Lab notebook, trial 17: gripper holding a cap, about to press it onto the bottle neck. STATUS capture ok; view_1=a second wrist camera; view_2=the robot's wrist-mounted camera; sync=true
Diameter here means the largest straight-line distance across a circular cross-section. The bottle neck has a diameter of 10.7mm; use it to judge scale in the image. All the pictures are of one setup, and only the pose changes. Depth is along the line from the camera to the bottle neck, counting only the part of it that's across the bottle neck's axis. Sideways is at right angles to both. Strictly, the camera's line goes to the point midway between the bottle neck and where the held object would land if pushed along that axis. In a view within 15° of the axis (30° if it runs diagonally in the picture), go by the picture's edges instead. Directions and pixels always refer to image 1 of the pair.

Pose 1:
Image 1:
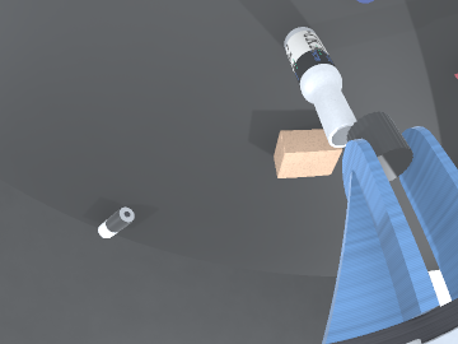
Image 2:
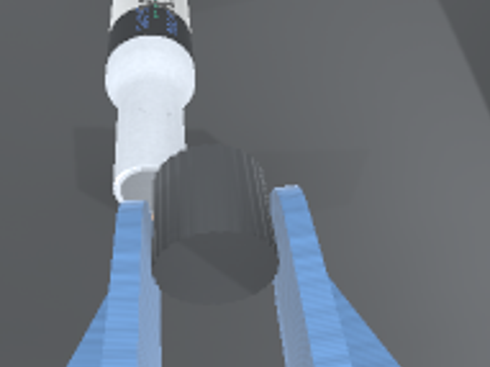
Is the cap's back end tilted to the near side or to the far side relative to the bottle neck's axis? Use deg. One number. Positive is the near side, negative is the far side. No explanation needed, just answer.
2
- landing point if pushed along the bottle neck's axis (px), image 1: (369, 130)

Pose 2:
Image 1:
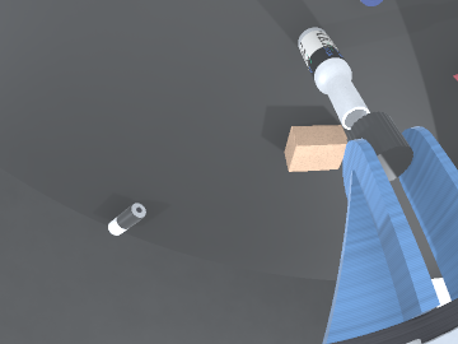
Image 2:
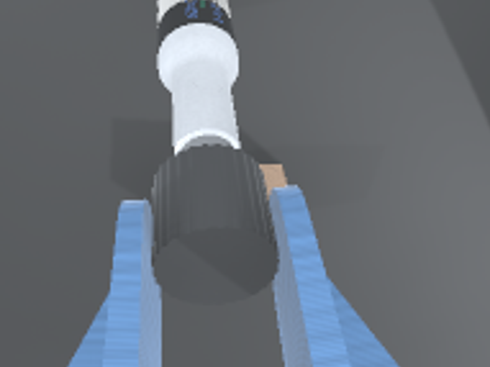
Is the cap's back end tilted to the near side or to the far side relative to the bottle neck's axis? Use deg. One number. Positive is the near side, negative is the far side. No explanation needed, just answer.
2
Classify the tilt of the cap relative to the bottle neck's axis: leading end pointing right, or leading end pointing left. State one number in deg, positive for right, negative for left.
-1
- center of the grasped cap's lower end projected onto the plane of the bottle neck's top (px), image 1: (357, 109)

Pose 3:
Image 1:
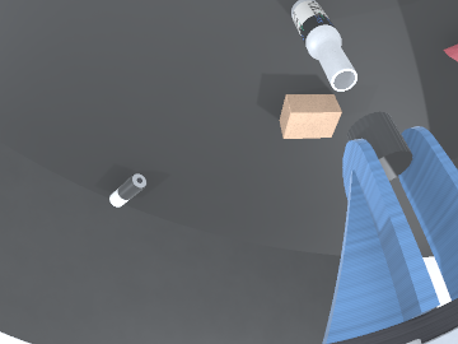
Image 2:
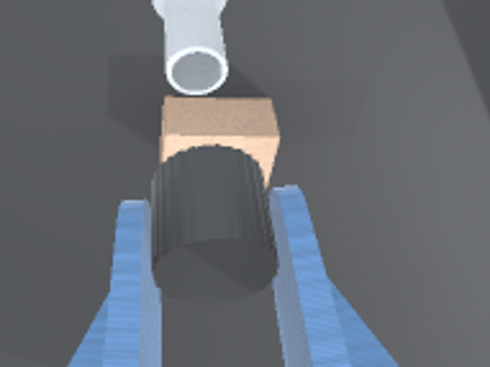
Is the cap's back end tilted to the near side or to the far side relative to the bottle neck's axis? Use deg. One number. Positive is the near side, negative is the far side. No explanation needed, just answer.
0
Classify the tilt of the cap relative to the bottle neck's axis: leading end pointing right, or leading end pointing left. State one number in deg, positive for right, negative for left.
0
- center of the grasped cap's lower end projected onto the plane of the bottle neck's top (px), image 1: (344, 80)

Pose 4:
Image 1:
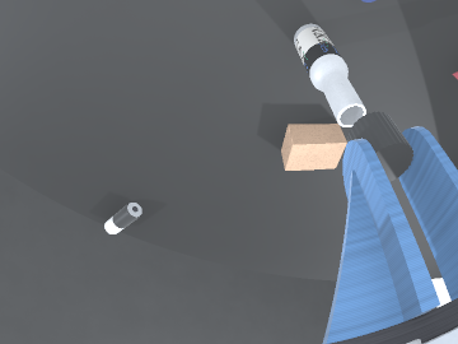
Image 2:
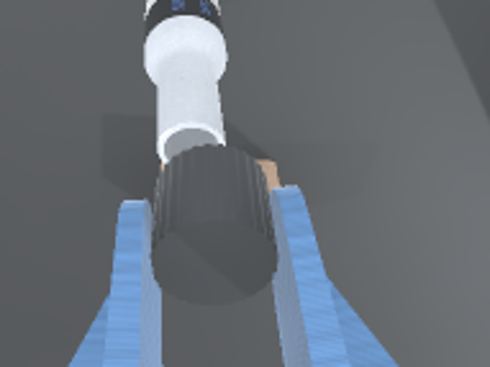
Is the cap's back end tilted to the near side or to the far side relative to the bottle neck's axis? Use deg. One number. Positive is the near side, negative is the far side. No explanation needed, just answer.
7
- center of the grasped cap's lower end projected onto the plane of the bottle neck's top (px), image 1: (359, 111)

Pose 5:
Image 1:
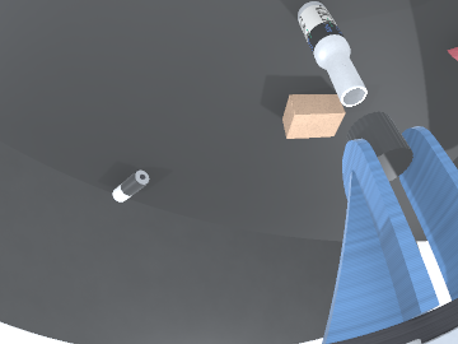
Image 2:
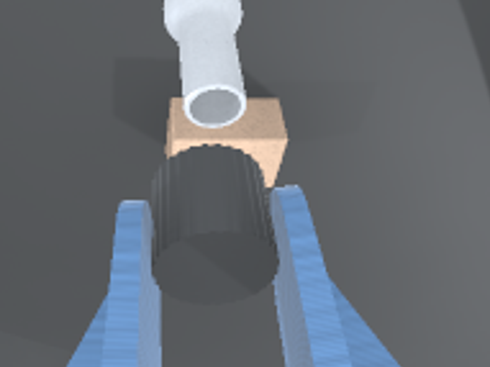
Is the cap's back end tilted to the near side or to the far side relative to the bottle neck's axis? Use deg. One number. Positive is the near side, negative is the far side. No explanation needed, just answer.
8
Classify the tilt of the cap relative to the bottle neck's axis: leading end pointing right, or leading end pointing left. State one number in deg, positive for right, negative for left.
-3
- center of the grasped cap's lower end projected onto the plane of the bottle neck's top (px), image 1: (350, 88)
